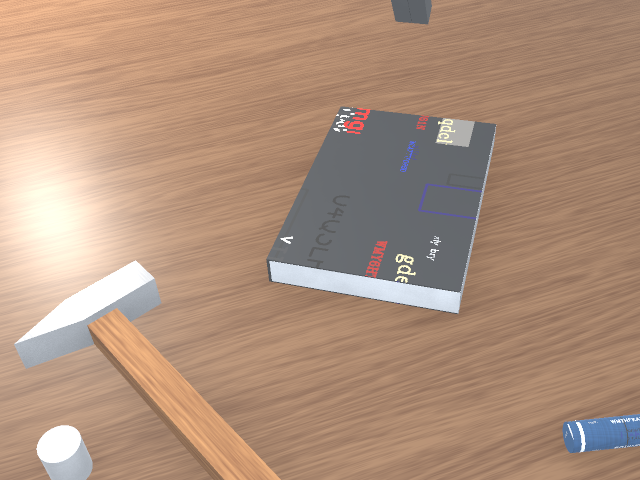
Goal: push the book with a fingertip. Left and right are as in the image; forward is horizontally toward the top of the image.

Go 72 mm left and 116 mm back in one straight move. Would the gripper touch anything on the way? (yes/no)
no
